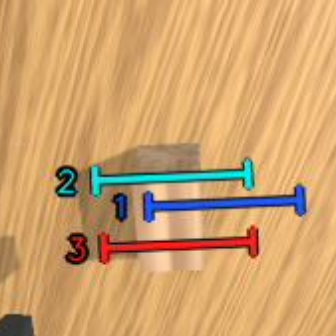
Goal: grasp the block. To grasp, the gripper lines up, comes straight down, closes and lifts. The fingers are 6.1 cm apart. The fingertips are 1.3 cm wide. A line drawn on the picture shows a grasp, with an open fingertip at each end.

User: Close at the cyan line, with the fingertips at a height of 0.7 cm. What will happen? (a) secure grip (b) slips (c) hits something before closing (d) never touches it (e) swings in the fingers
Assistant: a
